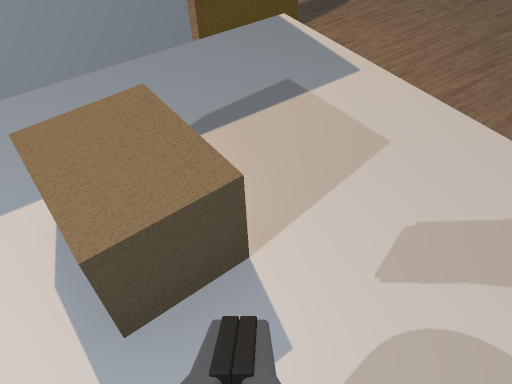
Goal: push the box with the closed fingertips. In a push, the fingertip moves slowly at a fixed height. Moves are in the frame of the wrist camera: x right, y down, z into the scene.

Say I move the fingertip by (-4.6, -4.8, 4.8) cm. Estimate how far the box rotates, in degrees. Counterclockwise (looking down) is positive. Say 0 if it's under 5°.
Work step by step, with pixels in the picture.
The push goes from (240, 345) to (143, 199).
In the picture, it goes mostly up.
The center of mass is at (134, 198). Projected to the push's height, it's at (121, 164).
The push's line passes through the center of mass.
Pushing up, through the center of mass, slides it with almost no turn.
Answer: 0

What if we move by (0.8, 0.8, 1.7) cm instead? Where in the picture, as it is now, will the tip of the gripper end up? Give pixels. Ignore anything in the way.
(262, 349)

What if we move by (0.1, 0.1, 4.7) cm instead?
(247, 307)
